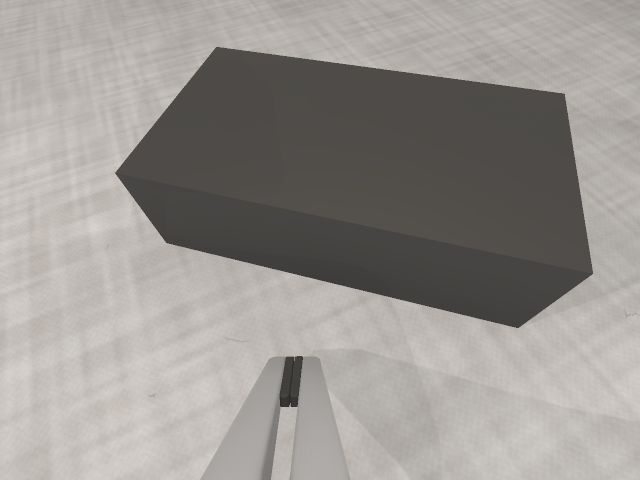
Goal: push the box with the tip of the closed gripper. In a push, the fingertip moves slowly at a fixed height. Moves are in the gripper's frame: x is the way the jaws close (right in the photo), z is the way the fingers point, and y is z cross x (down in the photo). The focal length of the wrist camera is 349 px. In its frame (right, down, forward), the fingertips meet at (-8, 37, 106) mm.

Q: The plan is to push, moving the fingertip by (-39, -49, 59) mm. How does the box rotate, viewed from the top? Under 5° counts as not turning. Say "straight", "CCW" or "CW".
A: CW

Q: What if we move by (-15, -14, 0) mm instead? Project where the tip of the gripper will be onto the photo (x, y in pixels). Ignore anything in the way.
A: (240, 319)
